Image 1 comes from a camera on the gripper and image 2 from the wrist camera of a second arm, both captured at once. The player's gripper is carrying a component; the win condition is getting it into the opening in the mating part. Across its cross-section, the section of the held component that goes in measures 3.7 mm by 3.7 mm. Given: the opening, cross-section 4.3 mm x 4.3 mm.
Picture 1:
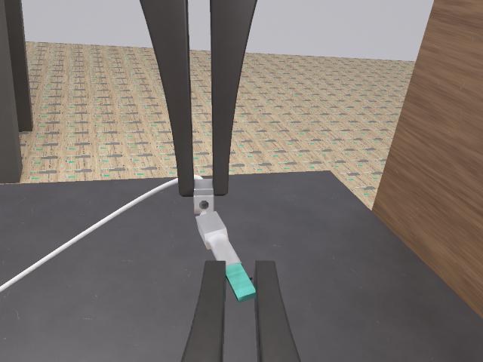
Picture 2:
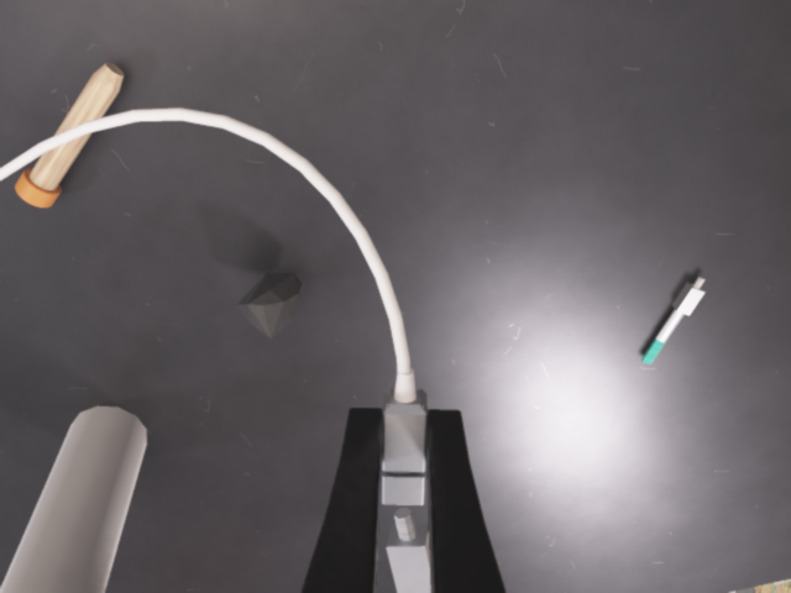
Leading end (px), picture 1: (204, 214)
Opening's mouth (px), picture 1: (203, 205)
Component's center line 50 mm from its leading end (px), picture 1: (235, 274)
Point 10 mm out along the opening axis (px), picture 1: (204, 214)
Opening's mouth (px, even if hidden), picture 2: (403, 492)
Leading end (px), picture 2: (402, 513)
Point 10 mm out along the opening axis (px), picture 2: (402, 529)
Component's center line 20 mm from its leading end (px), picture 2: (418, 580)
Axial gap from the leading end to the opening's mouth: 7 mm
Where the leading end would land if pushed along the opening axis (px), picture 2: (403, 487)
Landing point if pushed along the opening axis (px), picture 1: (204, 208)
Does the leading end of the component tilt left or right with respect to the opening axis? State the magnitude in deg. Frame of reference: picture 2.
Left, 12°
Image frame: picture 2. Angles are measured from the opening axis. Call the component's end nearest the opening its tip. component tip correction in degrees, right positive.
12
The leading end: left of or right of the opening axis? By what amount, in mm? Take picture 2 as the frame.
0 mm
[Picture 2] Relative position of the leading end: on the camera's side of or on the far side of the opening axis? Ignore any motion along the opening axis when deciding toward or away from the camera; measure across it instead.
Far side
